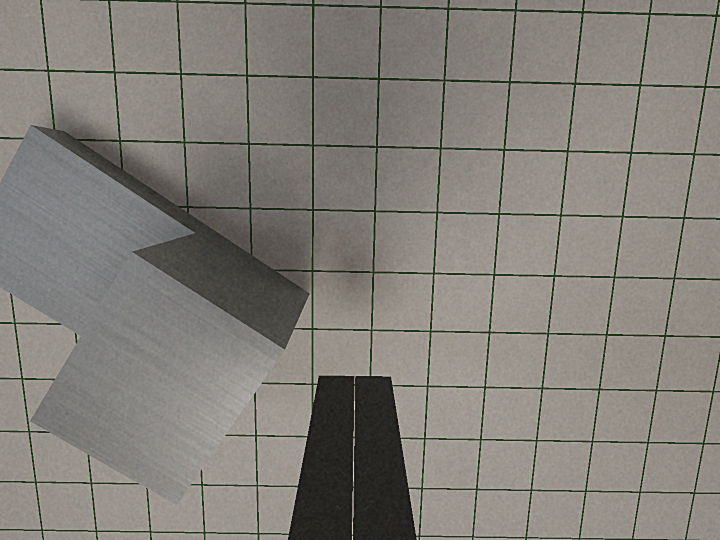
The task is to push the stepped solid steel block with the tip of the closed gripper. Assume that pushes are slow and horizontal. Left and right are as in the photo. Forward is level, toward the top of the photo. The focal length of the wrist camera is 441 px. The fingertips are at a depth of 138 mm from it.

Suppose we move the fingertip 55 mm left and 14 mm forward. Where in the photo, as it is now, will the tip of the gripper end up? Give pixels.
[175, 348]

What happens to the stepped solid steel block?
It slides along with almost no turn.

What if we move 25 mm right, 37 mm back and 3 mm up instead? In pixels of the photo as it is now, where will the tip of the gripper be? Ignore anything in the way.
[431, 502]

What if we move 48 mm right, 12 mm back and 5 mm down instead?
[502, 418]
